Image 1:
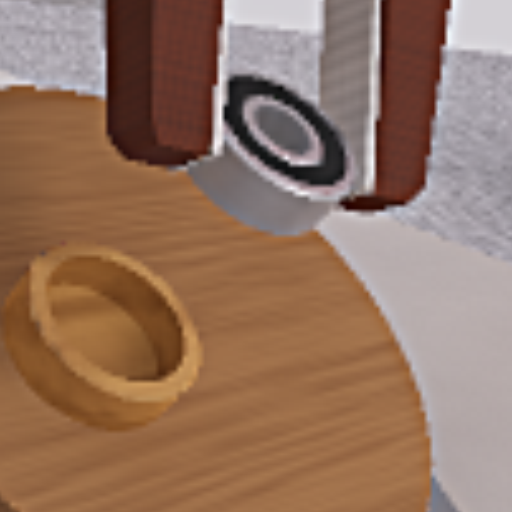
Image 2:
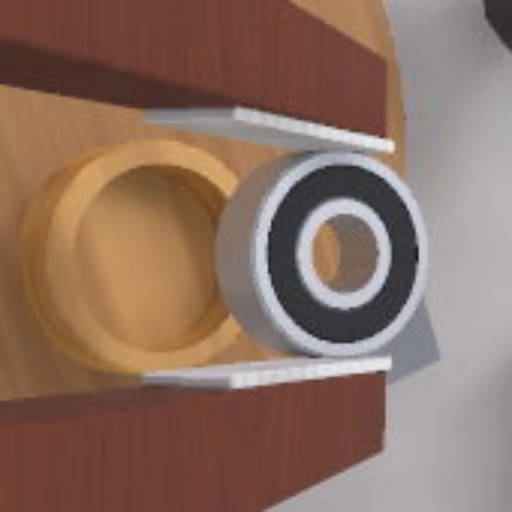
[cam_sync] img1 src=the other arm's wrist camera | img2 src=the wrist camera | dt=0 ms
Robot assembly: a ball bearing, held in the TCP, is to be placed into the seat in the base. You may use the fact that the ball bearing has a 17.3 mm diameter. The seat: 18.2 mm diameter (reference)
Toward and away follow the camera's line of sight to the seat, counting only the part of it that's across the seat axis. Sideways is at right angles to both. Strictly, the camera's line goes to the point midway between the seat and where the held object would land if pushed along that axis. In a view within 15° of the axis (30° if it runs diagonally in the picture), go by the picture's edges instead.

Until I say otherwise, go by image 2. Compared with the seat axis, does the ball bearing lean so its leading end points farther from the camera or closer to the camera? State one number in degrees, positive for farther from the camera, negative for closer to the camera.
0.0
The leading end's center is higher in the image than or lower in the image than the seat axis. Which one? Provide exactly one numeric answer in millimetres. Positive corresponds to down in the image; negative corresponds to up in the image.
0
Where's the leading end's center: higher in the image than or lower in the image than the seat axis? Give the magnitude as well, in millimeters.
0 mm
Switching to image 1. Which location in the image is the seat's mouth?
(116, 317)
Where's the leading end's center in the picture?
(247, 169)
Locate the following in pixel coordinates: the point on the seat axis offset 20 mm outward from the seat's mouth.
(217, 202)
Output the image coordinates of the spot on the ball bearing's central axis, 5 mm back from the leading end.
(278, 134)
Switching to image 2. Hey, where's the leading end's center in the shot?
(307, 254)
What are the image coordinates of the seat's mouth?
(163, 257)
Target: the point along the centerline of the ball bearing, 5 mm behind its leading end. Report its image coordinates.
(340, 253)
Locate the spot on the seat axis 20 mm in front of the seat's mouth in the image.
(274, 255)
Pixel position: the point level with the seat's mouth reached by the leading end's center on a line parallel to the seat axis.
(163, 257)
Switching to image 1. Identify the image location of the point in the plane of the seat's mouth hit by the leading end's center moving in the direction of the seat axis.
(116, 317)
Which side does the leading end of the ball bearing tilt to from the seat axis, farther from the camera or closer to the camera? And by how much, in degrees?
0.0°
